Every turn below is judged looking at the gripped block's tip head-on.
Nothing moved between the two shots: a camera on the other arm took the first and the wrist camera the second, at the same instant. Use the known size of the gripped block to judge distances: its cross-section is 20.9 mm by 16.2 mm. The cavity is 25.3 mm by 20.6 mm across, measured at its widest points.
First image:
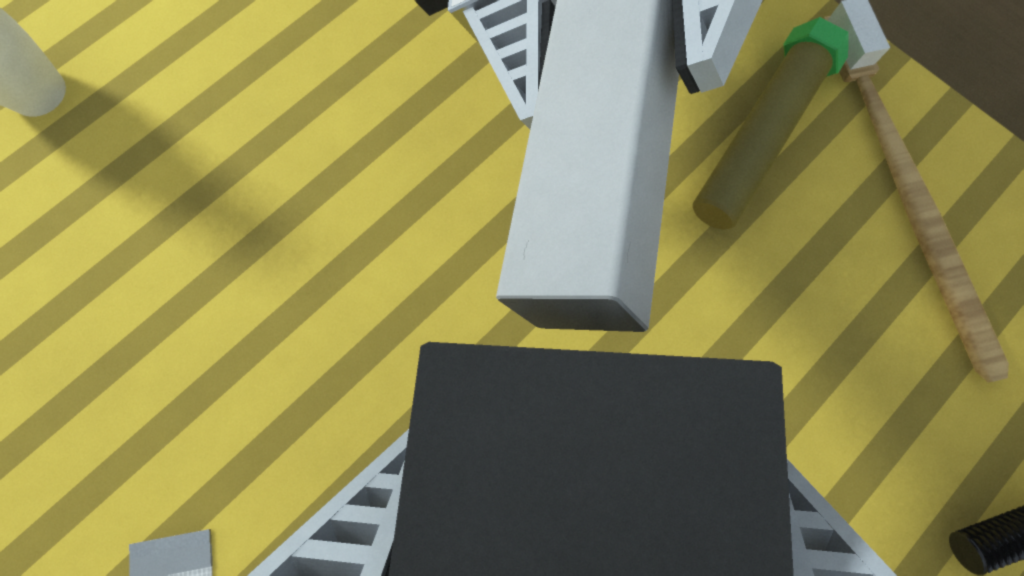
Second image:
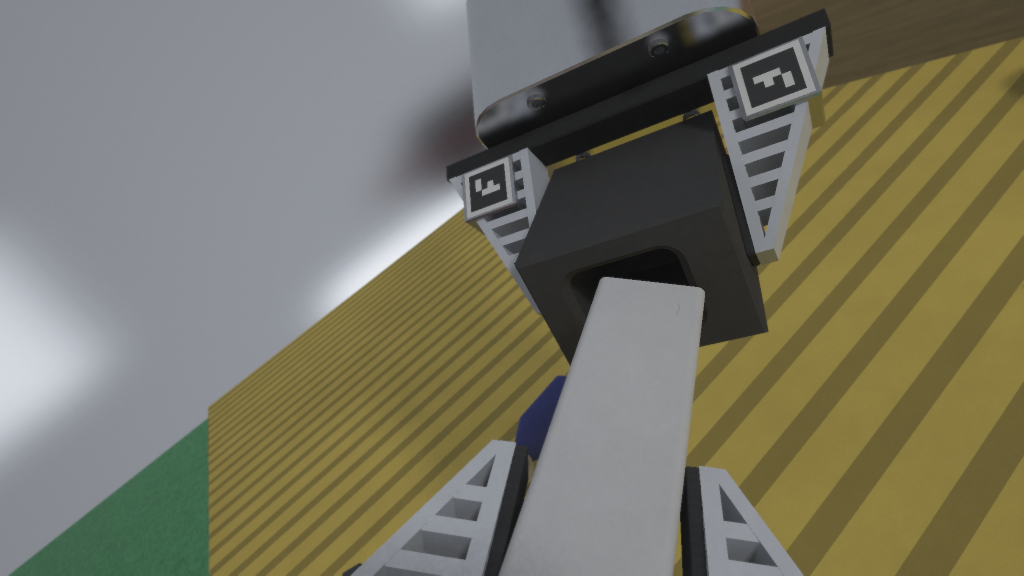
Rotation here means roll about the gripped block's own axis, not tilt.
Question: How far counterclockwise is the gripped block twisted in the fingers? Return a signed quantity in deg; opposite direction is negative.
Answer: -2.8
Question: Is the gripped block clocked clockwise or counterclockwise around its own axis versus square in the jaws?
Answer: Clockwise
